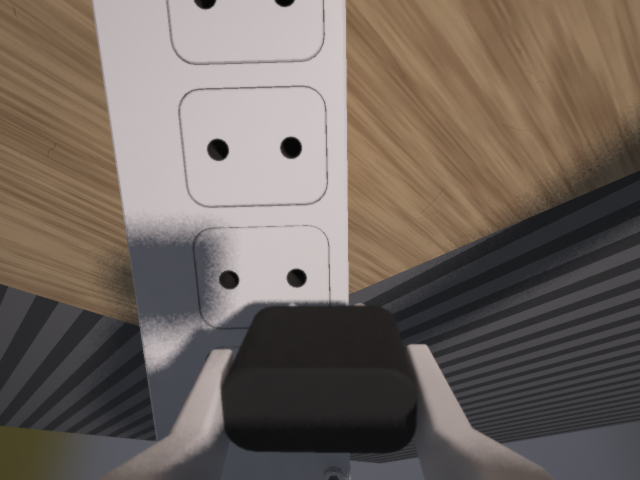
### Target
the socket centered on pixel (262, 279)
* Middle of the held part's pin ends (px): (326, 309)
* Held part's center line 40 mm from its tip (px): (319, 395)
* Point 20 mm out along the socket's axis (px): (252, 307)
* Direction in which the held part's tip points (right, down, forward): [0.05, -0.25, 0.97]
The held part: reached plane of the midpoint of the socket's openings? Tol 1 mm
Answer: Yes
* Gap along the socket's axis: 0.7 mm
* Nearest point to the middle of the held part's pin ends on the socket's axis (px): (262, 279)
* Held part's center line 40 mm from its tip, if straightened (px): (330, 394)
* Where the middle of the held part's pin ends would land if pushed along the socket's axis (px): (326, 308)
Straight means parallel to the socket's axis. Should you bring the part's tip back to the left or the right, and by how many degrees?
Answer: The left, 3°
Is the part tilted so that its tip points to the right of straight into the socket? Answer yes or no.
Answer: yes
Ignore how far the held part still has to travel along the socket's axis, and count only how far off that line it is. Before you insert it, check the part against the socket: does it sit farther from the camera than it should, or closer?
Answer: Farther
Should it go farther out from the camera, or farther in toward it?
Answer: Farther in toward the camera, 6.3 mm.
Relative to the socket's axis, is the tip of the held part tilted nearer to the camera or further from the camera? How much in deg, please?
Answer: Nearer, 1°
